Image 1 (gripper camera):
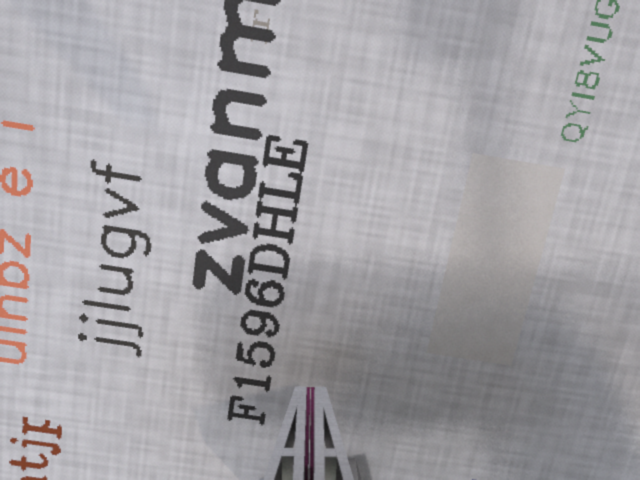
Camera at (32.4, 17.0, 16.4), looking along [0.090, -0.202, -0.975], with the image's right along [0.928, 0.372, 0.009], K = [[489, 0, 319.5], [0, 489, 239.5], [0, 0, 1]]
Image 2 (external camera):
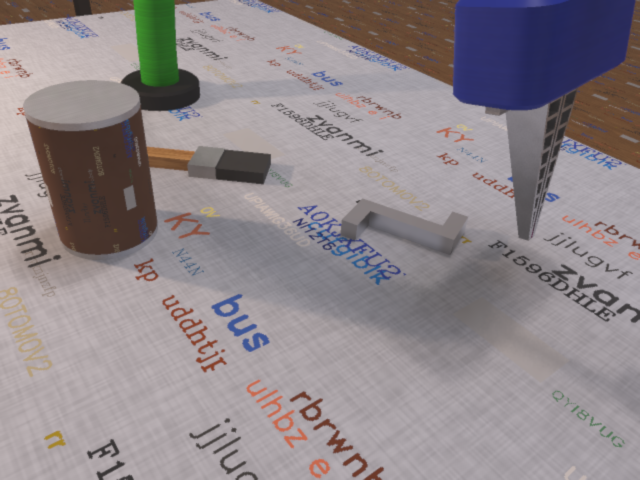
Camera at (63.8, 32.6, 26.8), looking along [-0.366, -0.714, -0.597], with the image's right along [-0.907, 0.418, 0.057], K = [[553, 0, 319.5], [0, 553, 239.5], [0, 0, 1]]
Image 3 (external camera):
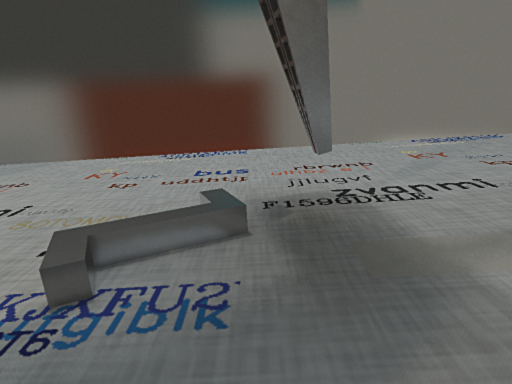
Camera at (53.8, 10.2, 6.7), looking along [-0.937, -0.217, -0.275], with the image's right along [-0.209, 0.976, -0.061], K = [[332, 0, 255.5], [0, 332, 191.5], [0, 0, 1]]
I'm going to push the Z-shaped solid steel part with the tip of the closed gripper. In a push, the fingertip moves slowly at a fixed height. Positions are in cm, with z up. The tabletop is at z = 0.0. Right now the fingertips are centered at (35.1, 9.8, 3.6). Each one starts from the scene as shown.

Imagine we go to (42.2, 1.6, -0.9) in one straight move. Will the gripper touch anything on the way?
Yes.

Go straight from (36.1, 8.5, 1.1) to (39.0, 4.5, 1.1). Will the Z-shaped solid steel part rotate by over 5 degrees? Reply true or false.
false

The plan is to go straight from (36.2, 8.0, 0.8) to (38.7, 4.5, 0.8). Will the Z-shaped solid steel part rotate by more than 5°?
No

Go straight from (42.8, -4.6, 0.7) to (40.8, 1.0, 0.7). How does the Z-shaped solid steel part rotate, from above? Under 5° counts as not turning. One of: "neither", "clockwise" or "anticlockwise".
anticlockwise

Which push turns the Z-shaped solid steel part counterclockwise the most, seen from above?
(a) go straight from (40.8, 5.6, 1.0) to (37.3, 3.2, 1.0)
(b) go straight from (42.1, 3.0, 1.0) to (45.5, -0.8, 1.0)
(a)

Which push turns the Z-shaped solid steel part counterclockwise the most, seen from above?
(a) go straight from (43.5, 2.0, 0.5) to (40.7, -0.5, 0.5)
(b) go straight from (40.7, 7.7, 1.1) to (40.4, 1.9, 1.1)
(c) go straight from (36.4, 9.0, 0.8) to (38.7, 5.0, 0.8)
(b)
